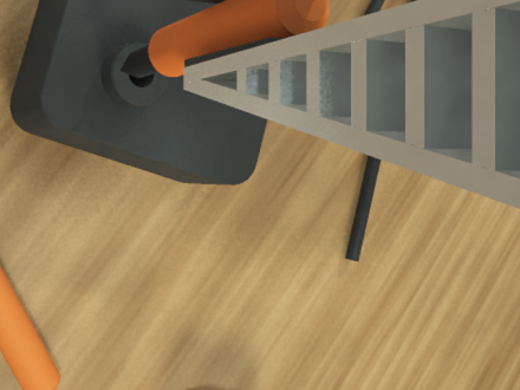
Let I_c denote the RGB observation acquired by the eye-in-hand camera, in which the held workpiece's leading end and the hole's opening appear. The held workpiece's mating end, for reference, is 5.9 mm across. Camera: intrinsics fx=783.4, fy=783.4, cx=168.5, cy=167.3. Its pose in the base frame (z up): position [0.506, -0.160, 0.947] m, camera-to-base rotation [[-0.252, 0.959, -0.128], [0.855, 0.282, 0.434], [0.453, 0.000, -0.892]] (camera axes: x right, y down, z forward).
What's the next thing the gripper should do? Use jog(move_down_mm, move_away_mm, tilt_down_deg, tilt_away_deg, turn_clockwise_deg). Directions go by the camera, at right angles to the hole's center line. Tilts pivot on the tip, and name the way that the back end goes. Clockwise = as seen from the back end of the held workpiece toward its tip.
jog(1.9, 5.4, 2, -1, 0)
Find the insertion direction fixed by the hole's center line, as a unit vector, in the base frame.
[0.00, 0.00, -1.00]
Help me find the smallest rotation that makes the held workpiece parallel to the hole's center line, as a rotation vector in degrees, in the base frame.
[0, 2, 0]
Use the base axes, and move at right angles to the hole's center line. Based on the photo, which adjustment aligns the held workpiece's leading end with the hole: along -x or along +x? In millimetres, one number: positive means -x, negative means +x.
1.4
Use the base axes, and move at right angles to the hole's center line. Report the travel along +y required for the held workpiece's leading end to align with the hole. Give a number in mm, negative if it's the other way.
5.6
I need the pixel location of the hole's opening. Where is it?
(141, 73)
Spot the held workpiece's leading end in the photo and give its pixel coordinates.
(122, 69)
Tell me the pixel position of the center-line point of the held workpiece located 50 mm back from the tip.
(239, 26)
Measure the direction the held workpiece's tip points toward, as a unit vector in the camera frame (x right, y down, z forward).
[-0.45, 0.04, 0.89]
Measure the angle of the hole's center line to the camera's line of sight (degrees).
26°
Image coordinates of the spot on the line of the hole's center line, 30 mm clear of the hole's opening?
(205, 57)
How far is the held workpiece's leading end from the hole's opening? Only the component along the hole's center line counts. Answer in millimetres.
2.0 mm
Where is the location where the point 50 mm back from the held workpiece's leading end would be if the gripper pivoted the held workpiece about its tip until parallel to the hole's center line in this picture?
(239, 37)
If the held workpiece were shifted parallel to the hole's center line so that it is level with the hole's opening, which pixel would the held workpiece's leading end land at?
(118, 70)
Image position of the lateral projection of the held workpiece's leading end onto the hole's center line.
(145, 72)
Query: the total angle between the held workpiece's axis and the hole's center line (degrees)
2°
